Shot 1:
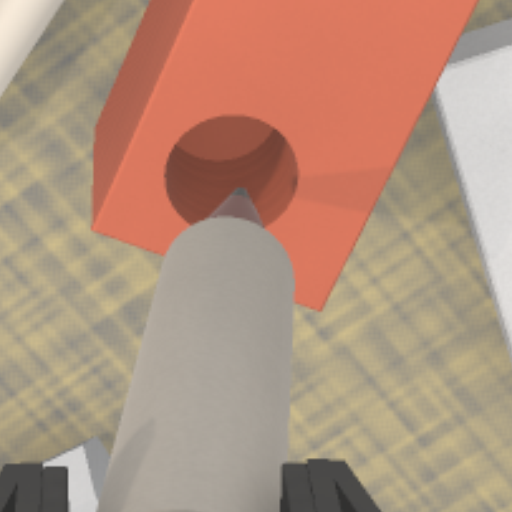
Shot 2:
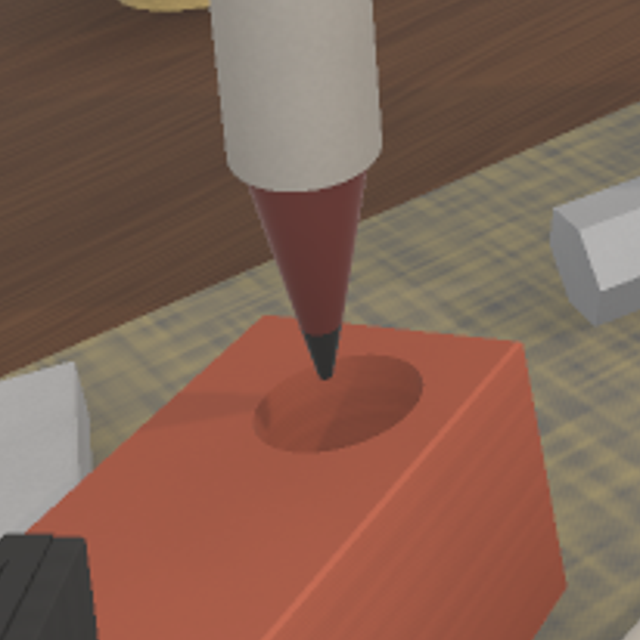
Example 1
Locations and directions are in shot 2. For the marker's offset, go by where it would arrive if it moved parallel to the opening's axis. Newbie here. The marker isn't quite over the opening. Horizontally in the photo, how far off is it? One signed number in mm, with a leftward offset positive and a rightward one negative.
+0.8 mm
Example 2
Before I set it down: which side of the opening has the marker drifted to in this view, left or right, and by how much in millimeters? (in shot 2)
Left, 0.8 millimeters
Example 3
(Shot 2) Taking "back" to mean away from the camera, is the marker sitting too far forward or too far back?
too far back
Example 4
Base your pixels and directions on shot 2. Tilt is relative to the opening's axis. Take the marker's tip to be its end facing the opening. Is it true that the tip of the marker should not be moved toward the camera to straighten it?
No
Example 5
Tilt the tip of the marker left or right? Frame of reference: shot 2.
Right
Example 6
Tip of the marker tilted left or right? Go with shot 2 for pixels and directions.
Left
